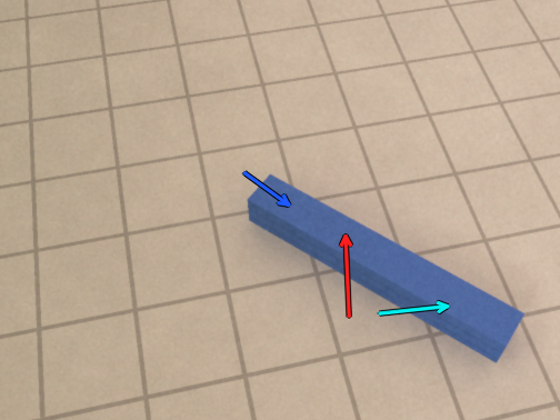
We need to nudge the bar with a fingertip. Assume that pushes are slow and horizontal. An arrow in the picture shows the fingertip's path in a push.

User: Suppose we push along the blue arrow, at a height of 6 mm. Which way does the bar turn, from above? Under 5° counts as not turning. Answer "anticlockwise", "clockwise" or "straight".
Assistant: straight
